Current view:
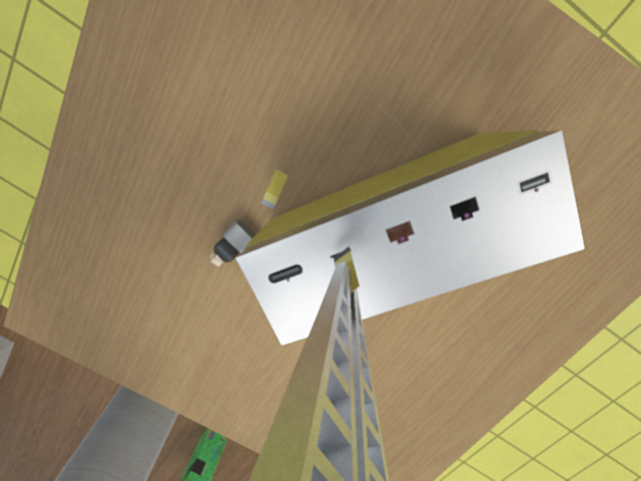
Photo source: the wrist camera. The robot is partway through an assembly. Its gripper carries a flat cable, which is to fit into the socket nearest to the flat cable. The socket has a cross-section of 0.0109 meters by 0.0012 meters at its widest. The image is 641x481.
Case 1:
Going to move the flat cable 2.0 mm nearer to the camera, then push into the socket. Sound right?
No. That move goes the wrong way. Swing the flat cable's rear end 9° to the left and 16° nearer to the camera, pivoting on its leading end. Turn it 19° clockwise, as seen from its rear end. Shift the flat cable 2.0 mm further from the camera. Then push it straight in.
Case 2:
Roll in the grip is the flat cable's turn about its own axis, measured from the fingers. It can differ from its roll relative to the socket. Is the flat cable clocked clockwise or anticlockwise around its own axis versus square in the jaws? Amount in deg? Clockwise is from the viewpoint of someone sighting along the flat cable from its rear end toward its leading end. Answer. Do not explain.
18° anticlockwise
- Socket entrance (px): (340, 253)
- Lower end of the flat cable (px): (341, 252)
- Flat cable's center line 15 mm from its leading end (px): (345, 272)
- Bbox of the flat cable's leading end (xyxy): [333, 246, 349, 258]
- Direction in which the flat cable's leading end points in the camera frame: [-0.08, -0.56, 0.82]
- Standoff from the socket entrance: 3.1 mm
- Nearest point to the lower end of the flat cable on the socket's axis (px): (340, 256)
